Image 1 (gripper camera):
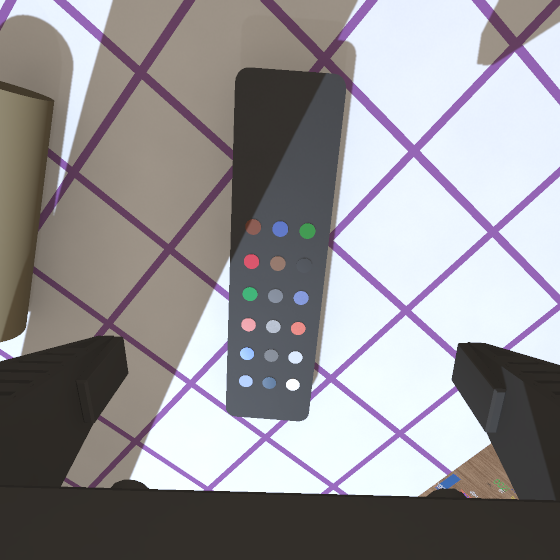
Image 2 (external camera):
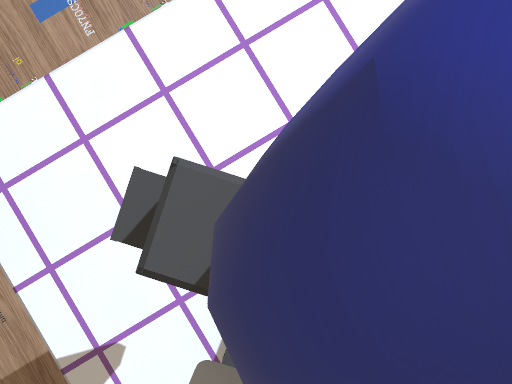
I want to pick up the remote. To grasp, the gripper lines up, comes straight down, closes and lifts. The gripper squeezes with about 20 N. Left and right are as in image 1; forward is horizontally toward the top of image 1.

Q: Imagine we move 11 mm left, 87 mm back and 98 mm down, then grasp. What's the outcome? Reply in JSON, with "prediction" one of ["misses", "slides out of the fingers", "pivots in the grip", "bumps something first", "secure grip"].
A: {"prediction": "secure grip"}

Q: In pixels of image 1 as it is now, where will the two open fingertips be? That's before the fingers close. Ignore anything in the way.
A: (195, 399) and (342, 402)

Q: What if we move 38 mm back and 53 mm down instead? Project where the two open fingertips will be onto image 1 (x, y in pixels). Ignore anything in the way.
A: (188, 369) and (390, 373)

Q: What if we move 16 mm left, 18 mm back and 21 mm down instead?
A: (108, 368) and (366, 374)
